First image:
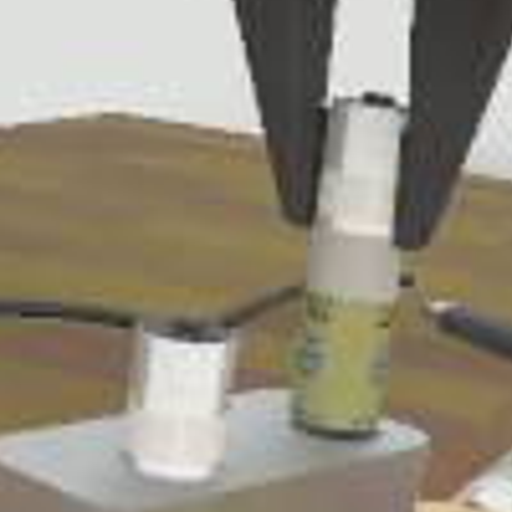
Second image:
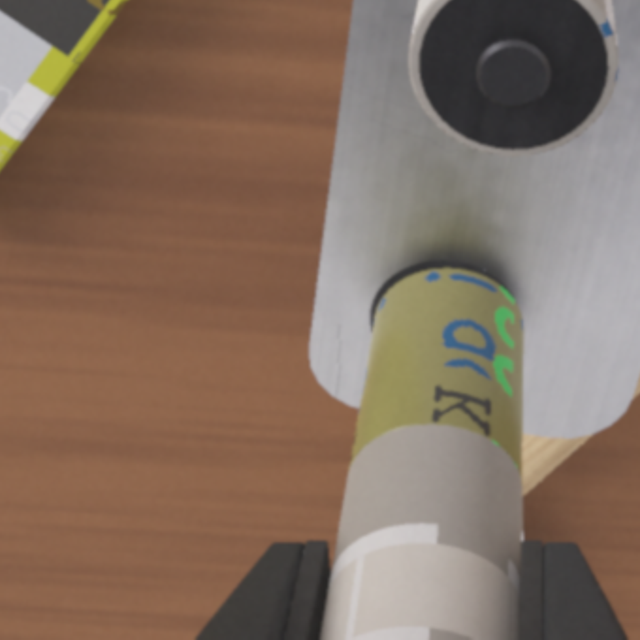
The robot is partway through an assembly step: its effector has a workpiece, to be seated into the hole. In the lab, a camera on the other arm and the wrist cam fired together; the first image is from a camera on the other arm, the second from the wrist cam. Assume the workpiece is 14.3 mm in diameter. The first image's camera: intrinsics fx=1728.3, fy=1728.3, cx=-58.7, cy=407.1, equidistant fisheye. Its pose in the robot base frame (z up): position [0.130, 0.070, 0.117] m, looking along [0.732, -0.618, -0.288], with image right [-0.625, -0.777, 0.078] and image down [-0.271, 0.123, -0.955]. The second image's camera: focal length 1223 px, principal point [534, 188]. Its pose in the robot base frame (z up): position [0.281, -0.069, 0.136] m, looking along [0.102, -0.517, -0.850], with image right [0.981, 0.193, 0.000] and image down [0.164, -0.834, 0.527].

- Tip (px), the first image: [331, 419]
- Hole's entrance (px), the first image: [335, 427]
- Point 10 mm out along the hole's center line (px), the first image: [344, 366]
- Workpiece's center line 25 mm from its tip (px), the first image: [355, 263]
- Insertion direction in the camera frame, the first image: [-0.08, 0.95, 0.29]
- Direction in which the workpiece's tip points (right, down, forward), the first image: [-0.10, 0.96, 0.26]
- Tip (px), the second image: [449, 325]
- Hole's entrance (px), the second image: [445, 322]
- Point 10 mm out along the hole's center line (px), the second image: [438, 390]
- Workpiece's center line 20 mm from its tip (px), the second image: [435, 482]
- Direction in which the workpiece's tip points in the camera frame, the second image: [0.00, -0.55, 0.83]
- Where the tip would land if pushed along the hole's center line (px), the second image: [450, 316]
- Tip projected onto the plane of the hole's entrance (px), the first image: [330, 427]
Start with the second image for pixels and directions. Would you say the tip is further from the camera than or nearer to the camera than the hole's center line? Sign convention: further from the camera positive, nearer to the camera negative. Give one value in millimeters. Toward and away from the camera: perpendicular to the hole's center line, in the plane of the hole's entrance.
-0.7
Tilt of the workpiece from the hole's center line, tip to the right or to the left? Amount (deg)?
0.2 deg left
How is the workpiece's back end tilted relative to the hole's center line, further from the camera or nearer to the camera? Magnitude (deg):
1.8 deg further
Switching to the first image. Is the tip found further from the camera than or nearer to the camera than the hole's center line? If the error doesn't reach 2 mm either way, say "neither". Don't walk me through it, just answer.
neither
